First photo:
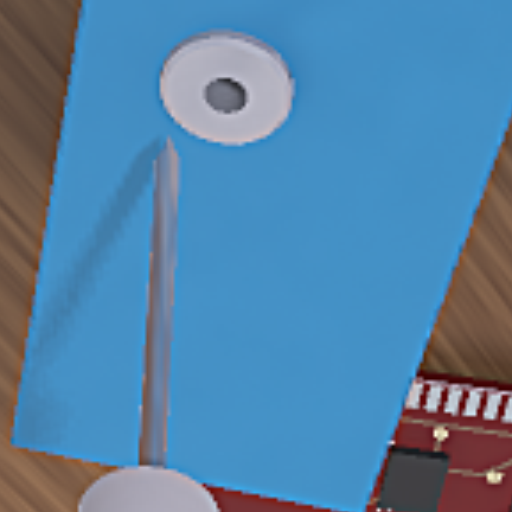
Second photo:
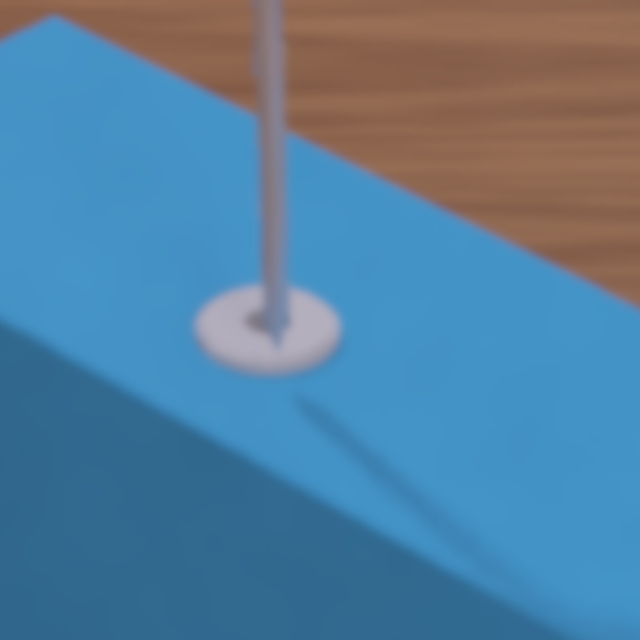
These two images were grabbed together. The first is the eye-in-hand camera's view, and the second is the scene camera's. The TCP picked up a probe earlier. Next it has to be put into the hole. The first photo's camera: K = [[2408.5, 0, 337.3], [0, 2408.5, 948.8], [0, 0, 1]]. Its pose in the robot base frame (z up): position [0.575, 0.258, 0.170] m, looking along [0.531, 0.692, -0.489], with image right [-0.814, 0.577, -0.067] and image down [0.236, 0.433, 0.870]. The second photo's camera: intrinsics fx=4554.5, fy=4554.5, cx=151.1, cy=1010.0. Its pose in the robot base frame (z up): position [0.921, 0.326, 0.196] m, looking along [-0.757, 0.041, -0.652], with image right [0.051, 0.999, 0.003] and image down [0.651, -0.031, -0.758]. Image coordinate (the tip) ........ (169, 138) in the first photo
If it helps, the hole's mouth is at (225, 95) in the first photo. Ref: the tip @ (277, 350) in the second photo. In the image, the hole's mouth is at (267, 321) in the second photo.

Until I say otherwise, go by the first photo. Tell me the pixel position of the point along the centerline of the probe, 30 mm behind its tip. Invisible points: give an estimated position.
(154, 422)

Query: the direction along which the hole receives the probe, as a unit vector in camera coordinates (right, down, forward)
[0.07, -0.87, 0.49]

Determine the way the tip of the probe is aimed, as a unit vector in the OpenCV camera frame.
[-0.01, -0.82, 0.57]

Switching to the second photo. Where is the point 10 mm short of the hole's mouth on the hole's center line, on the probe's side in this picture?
(270, 190)

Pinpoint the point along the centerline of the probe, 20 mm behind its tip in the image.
(269, 65)

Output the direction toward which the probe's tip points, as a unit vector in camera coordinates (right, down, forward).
[0.04, 0.83, 0.56]

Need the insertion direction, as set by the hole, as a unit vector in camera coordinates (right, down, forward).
[0.00, 0.76, 0.65]

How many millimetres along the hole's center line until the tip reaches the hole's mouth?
1.1 mm

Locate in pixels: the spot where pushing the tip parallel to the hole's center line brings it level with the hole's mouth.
(277, 364)

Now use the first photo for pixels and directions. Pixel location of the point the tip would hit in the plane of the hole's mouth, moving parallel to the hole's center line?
(170, 128)

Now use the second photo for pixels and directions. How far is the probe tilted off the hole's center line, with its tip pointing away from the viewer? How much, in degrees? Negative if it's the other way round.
-7

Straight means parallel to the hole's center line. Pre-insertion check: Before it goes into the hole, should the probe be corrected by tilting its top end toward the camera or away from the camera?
Its top end should be tilted 7° toward the camera.

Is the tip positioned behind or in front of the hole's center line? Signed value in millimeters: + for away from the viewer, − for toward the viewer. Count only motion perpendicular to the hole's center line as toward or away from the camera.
-5.3

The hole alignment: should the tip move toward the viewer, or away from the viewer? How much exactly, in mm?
Away, 5.3 mm

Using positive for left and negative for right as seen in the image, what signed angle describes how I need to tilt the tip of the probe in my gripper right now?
3°

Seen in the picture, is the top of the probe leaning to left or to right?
left

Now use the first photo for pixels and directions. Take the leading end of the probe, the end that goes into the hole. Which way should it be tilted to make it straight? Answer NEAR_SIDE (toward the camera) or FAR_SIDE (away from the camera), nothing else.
NEAR_SIDE

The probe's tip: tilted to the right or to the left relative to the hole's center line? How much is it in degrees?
Left, 3°

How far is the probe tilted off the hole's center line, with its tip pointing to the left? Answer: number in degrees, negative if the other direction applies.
+3
